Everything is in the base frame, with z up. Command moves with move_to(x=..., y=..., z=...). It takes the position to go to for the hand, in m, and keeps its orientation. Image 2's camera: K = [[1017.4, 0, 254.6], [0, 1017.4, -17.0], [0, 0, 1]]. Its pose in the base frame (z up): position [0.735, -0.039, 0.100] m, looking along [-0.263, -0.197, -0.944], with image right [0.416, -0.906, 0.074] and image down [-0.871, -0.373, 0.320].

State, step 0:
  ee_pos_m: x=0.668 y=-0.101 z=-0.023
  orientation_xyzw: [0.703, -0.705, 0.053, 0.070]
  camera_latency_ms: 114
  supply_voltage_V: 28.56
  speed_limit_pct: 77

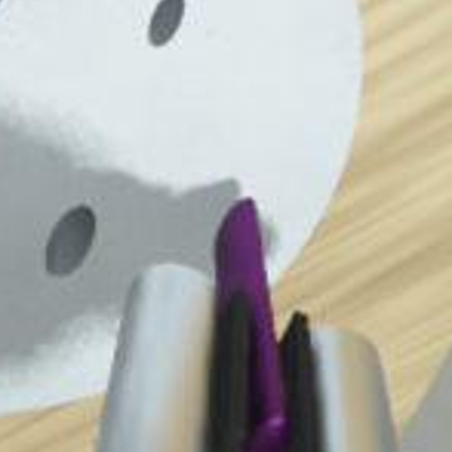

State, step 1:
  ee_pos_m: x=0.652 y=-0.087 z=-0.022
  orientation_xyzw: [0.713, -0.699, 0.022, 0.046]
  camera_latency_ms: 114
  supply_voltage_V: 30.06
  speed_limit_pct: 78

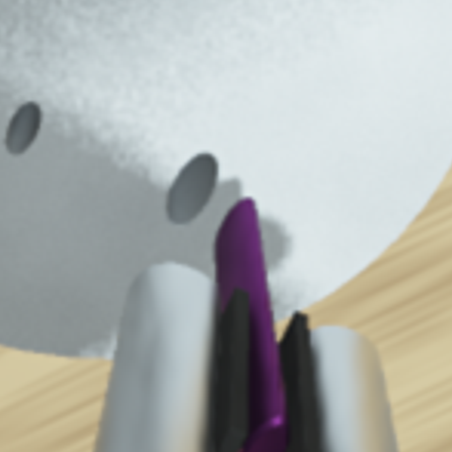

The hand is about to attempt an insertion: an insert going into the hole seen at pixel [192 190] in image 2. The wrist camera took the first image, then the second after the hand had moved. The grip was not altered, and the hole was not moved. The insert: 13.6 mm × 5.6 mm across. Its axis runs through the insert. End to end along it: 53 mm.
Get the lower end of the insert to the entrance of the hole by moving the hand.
move_to(x=0.652, y=-0.079, z=-0.029)

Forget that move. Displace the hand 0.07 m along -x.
move_to(x=0.582, y=-0.087, z=-0.022)

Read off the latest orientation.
[0.713, -0.699, 0.022, 0.046]
